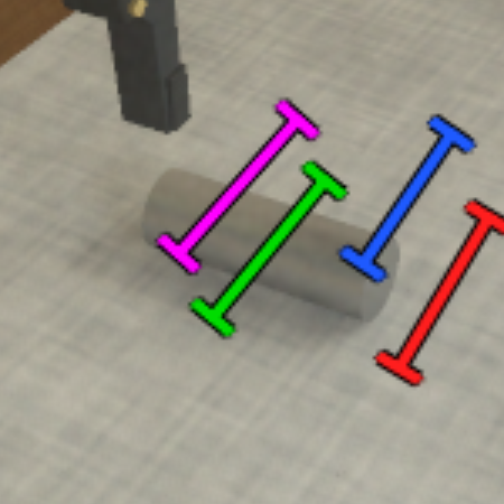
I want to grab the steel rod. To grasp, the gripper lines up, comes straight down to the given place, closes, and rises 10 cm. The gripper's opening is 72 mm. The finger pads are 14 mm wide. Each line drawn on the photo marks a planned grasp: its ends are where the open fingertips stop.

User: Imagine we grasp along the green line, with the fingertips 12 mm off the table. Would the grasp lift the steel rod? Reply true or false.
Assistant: true
